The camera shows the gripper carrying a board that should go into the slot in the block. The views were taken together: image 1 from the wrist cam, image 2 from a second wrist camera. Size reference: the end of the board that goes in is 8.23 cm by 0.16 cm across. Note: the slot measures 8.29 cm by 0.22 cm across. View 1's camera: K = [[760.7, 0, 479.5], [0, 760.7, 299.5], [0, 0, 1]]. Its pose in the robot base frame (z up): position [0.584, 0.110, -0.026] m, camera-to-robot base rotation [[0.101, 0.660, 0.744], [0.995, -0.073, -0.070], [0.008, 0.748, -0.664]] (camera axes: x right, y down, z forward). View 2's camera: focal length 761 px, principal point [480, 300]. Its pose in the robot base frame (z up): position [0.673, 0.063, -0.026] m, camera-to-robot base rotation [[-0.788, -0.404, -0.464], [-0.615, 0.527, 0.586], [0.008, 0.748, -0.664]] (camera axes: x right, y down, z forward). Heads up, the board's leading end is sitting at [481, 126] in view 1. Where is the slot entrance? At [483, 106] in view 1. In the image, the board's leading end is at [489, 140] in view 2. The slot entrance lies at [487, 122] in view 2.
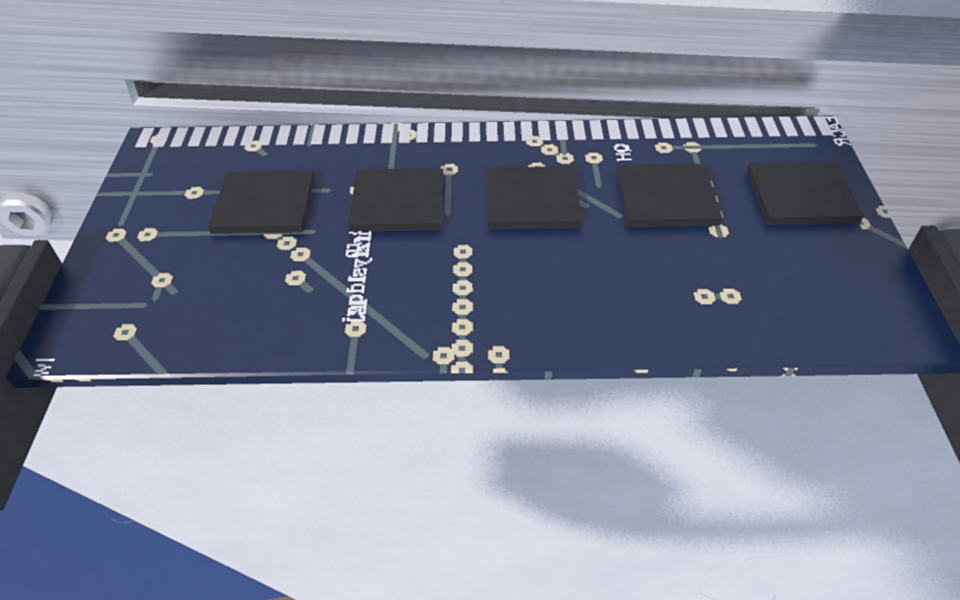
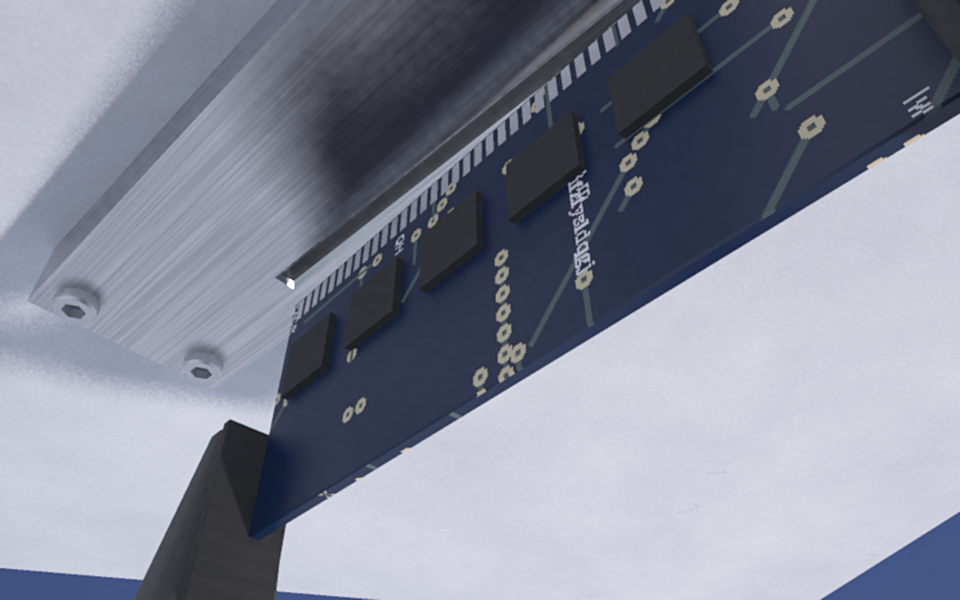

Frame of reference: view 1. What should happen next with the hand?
Twist the board 4 deg clockwise, as seen from its rear end. Then guide it straight in.

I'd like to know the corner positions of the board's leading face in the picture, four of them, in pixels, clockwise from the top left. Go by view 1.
[146, 126], [818, 114], [814, 125], [151, 137]

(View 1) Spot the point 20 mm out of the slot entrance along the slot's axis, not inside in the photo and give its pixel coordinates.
[485, 218]

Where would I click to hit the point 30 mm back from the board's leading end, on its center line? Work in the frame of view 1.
[484, 321]

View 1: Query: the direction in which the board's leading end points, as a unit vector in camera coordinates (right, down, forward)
[-0.01, -0.75, 0.66]

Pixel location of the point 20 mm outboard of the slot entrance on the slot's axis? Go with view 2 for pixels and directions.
[490, 234]

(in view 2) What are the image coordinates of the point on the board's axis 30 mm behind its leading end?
[494, 335]

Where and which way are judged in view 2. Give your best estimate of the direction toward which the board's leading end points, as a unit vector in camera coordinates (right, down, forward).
[-0.01, -0.75, 0.66]

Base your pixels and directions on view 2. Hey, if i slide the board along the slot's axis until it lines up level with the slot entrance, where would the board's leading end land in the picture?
[489, 121]

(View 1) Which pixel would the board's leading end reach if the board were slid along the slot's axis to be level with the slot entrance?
[481, 106]
